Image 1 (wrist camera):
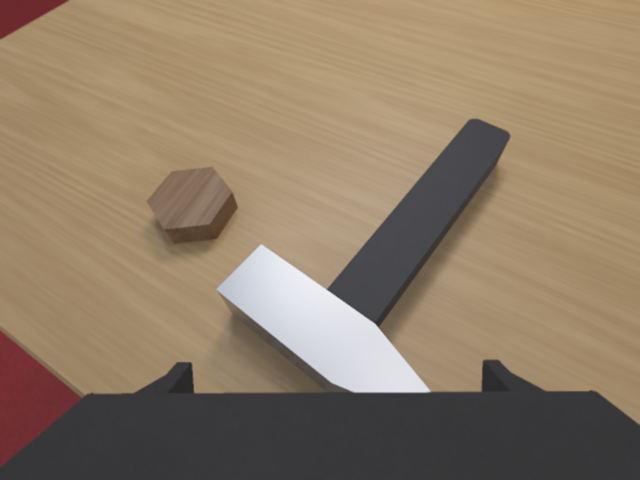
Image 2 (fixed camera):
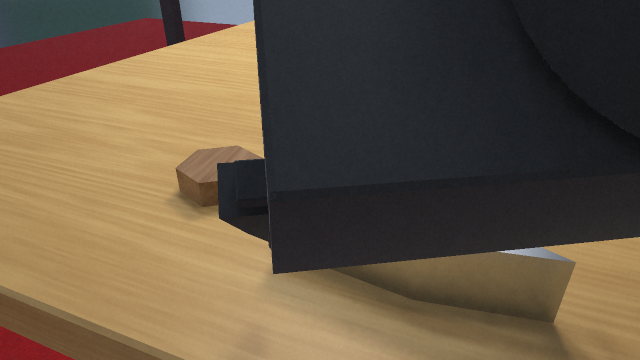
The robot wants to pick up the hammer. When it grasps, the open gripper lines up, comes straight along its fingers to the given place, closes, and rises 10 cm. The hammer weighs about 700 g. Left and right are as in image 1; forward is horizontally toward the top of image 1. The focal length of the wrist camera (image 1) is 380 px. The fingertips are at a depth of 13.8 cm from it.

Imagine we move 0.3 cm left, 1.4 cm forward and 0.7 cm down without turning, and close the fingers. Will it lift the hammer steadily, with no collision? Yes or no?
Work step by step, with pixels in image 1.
Open fingertips: [197, 348] and [458, 346]
Their height above the table: 3.5 cm
Way in: clear.
Between the pads: nothing. They close 0.2 cm short of it.
Answer: No

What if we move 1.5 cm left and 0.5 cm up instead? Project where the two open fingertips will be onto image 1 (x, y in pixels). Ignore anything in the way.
[148, 376] and [443, 374]

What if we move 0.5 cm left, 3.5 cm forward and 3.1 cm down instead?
[218, 318] and [433, 315]

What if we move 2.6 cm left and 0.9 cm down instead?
[135, 385] and [404, 383]

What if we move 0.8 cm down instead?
[200, 384] and [474, 382]
